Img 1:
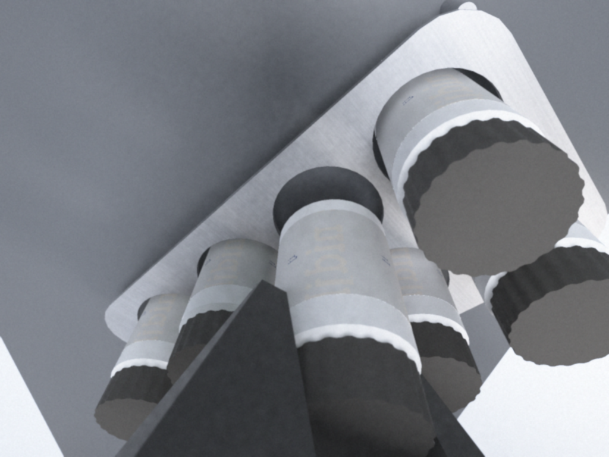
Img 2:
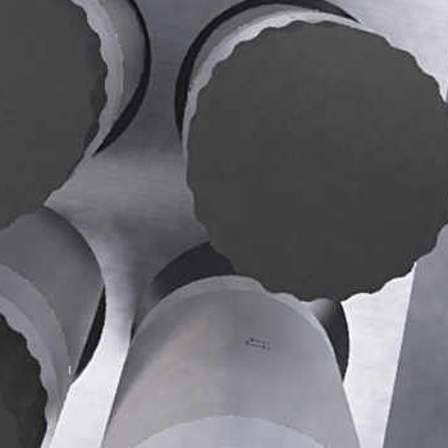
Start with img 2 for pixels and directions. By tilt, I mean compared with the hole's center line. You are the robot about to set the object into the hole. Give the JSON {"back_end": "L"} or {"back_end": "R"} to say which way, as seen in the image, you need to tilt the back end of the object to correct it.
{"back_end": "R"}
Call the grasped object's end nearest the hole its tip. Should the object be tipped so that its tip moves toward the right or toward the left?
Its tip should move toward the left.
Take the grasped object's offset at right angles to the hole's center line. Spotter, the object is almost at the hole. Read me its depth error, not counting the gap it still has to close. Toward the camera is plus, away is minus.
+0.9 mm
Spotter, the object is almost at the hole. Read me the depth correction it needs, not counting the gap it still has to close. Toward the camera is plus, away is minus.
-0.9 mm
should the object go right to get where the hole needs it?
yes
